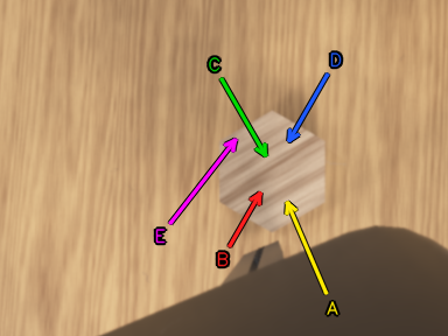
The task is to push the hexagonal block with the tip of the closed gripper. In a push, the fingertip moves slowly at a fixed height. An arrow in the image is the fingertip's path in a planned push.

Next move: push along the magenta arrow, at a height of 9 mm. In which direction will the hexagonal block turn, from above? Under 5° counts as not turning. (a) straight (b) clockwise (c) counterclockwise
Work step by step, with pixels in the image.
The push goes from [170, 222] to [235, 140].
In the image, it goes mostly up.
The center of mass is at [273, 170].
The push's line passes left of the center of mass.
Pushing up, left of the center of mass, turns it clockwise.
Answer: b
